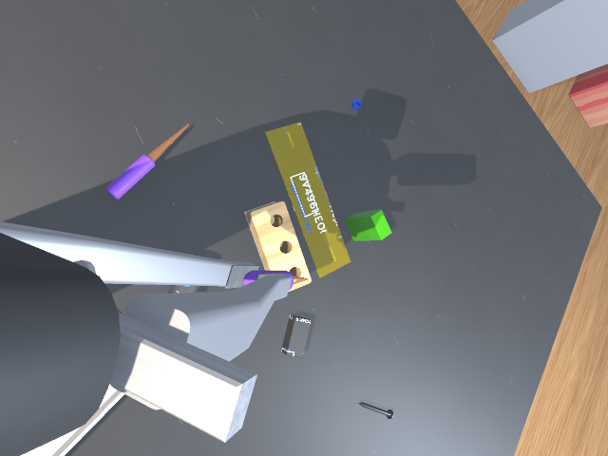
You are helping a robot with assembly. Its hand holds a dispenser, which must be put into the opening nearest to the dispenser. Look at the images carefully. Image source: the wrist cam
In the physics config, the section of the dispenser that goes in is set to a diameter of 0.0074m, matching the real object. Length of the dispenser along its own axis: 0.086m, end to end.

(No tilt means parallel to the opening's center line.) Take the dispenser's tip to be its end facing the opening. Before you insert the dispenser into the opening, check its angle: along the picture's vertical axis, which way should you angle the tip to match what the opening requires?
Up
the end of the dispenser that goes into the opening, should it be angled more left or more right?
left
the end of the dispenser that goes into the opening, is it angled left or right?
right
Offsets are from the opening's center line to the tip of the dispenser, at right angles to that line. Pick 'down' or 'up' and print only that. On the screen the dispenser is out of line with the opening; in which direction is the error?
up
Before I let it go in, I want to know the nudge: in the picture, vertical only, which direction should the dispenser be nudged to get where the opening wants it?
Down
